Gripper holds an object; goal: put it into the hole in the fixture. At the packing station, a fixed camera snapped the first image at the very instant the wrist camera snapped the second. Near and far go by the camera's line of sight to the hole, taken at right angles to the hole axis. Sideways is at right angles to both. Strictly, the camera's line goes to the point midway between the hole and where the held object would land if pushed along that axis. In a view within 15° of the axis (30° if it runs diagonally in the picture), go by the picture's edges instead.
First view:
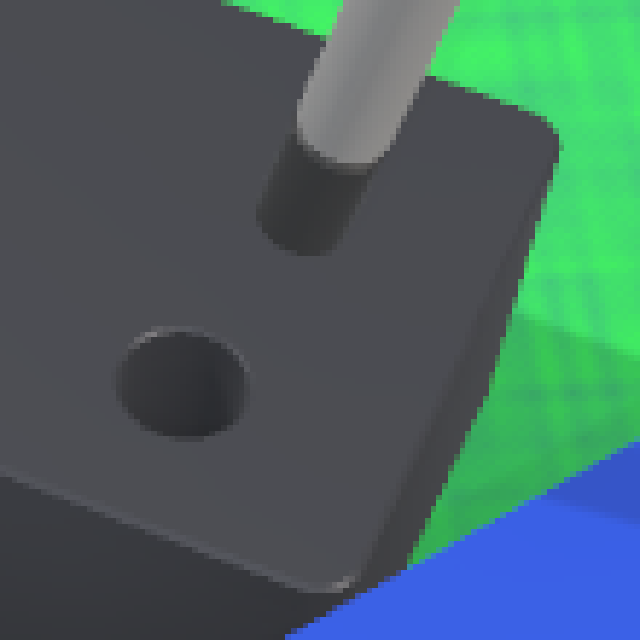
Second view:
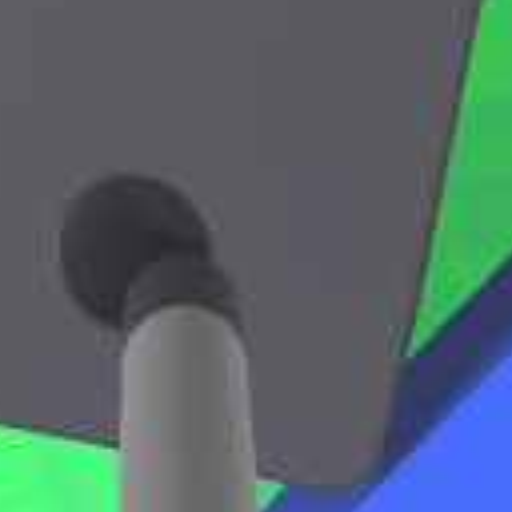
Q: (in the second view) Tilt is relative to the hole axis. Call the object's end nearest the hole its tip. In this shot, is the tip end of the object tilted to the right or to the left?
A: It's tilted to the left.
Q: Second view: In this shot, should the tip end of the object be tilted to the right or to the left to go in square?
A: It should be tilted to the right.
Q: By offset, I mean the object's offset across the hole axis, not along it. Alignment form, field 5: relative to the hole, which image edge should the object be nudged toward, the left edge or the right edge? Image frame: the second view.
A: Left edge
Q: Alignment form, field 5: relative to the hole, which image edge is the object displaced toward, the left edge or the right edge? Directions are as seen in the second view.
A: Right edge
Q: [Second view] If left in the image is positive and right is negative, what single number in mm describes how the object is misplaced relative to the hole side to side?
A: -4.9 mm
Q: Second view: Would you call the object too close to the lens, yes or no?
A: Yes
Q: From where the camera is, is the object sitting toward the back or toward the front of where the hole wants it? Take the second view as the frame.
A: front
